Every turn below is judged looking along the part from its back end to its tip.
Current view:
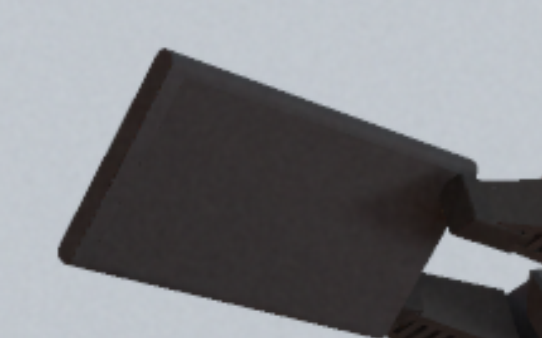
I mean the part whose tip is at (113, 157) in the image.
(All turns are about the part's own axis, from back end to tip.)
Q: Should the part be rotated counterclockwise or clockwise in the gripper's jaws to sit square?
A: Counterclockwise
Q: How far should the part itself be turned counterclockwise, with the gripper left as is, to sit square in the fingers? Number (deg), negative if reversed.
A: 30
